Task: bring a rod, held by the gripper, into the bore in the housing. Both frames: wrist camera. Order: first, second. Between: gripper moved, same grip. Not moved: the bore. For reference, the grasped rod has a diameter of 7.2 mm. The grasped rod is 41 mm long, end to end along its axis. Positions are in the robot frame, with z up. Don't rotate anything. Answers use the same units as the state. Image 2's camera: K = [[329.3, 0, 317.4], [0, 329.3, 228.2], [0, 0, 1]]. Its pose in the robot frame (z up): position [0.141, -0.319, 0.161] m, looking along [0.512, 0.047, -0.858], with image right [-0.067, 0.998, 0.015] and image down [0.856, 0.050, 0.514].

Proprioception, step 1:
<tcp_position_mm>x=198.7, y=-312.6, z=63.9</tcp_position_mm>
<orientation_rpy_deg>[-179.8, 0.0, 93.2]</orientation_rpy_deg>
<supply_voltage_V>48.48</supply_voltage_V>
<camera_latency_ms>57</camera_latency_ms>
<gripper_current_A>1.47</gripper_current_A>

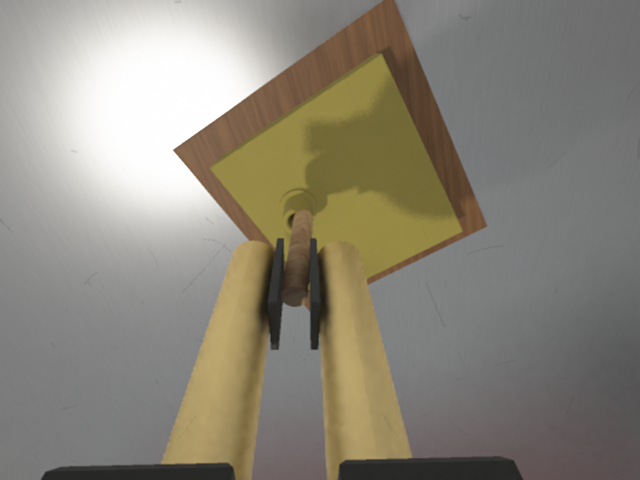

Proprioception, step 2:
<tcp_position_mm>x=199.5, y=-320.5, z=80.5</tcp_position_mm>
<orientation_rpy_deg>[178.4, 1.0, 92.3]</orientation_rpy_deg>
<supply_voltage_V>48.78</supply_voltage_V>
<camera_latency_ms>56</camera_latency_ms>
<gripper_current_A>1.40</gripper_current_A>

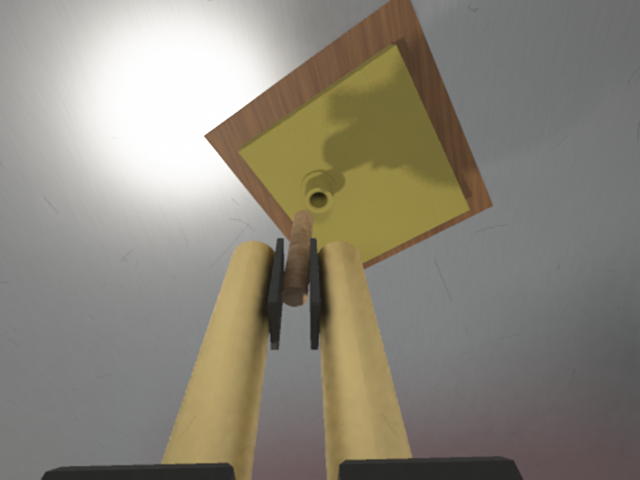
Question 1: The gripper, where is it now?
x=199.5, y=-320.5, z=80.5

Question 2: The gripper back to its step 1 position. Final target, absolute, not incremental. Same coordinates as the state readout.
x=198.7, y=-312.6, z=63.9

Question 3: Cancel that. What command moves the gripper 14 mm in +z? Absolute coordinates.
x=199.5, y=-320.5, z=94.5
